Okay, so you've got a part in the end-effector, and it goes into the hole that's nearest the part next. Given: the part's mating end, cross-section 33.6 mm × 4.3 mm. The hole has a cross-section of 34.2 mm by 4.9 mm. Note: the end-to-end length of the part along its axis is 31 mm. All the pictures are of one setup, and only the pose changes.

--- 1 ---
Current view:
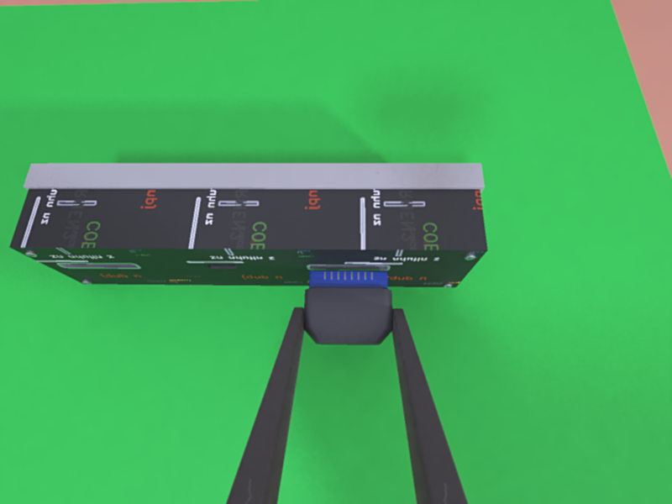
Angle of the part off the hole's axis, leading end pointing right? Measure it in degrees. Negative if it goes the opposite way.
0

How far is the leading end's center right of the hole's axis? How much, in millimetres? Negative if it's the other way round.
0.0

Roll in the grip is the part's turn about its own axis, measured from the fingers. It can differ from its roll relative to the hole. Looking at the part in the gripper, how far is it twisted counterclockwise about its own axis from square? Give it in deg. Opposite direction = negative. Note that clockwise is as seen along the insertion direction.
0

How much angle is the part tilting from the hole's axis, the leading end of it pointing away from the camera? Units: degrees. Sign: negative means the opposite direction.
0

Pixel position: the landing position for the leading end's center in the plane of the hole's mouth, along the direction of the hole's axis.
(348, 267)

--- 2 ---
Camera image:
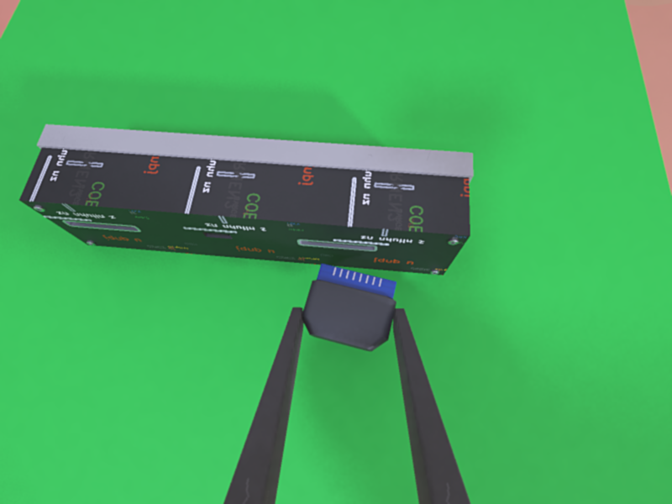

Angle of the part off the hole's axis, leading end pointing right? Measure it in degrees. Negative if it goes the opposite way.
9

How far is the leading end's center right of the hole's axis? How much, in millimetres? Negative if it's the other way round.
10.6

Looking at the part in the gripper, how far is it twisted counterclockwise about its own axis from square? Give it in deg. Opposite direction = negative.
0

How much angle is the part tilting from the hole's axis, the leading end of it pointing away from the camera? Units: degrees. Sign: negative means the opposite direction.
0

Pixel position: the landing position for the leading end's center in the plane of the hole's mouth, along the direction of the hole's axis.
(360, 245)

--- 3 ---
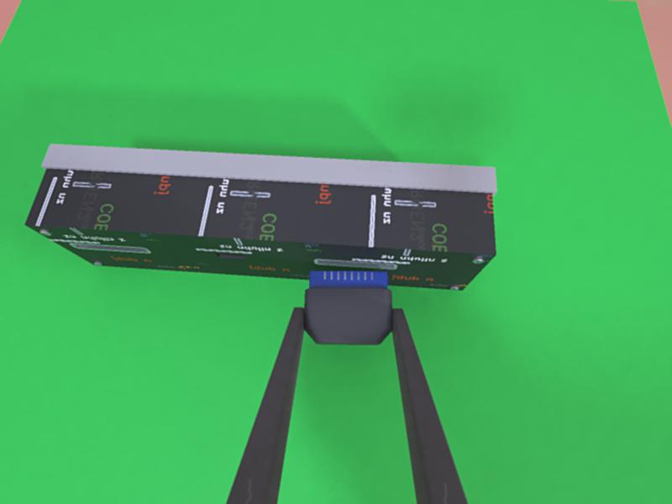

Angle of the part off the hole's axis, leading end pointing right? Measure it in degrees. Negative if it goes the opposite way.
-4

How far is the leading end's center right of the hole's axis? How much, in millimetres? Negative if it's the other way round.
-2.9

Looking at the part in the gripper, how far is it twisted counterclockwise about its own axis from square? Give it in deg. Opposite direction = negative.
0

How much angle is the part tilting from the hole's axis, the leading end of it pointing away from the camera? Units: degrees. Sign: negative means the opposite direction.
0

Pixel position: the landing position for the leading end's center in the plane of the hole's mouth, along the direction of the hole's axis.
(349, 263)

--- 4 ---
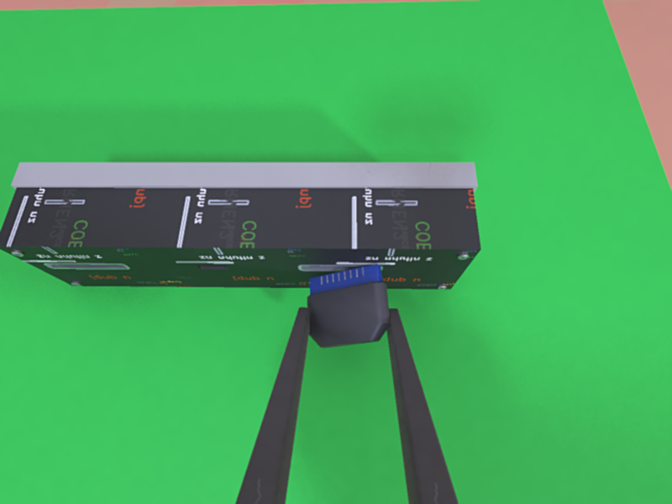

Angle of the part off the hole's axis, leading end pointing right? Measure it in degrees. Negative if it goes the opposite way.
-5

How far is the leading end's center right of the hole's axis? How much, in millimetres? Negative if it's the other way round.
1.5

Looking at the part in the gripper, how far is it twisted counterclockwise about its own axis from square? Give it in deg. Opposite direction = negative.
28

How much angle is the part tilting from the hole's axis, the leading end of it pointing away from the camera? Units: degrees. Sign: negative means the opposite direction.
-4

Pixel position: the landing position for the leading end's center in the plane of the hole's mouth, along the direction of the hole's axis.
(343, 269)

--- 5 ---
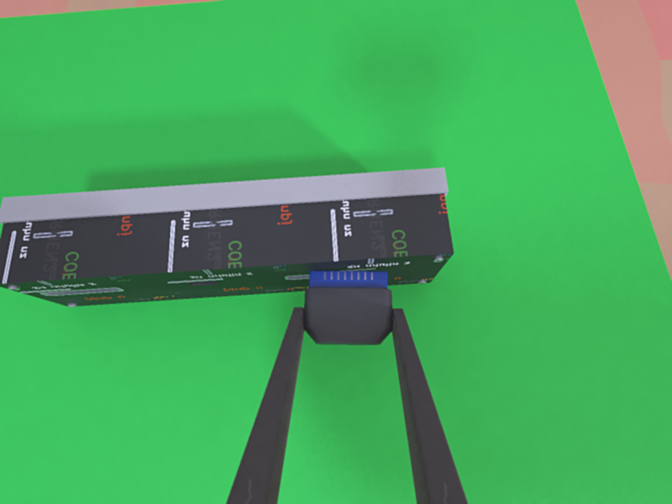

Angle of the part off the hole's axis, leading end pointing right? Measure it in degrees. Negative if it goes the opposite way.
4

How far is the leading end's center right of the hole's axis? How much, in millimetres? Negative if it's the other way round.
10.6

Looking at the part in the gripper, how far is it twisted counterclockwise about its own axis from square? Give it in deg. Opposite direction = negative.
0

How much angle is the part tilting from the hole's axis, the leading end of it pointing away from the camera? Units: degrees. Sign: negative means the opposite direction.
3

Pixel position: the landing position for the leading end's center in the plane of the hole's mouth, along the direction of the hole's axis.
(348, 269)

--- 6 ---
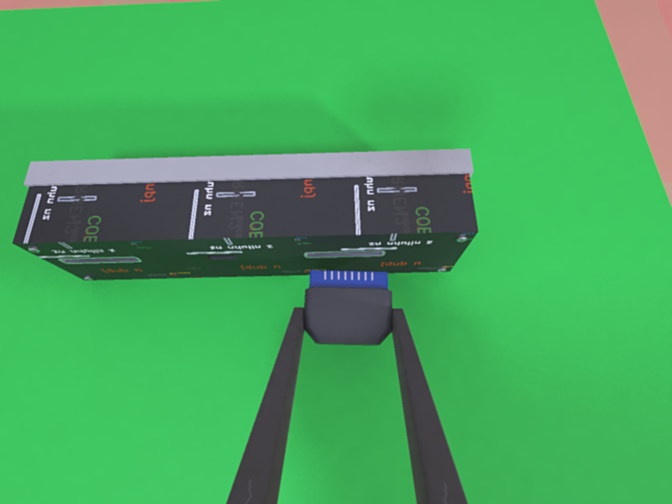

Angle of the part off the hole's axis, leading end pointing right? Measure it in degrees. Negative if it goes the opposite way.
2

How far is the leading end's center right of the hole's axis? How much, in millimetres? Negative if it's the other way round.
1.6

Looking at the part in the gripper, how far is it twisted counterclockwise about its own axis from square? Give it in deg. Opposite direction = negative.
-1

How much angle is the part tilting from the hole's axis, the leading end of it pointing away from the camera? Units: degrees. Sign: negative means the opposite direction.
-1

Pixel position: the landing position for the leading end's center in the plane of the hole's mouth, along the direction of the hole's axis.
(348, 251)

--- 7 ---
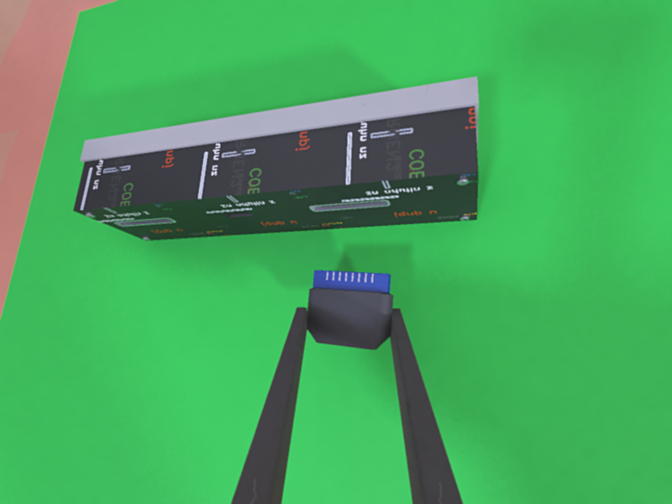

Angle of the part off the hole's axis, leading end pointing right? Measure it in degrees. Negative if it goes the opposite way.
2

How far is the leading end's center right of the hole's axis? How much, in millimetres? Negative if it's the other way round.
2.2

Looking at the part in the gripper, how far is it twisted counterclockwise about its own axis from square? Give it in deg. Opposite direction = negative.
20

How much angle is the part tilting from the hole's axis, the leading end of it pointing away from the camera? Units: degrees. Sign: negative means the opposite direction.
-9

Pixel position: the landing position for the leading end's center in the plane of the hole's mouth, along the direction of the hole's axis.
(353, 207)

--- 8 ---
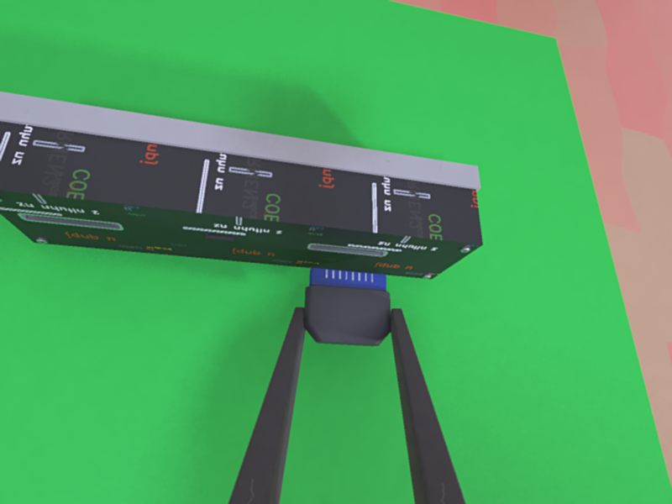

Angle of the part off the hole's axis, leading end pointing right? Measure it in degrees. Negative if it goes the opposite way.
0

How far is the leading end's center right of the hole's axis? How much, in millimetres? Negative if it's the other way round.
0.2

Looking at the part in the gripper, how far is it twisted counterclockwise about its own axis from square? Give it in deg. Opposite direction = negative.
-15

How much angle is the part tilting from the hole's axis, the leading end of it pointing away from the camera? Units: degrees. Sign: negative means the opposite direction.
0

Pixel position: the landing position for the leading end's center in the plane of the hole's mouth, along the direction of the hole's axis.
(348, 250)
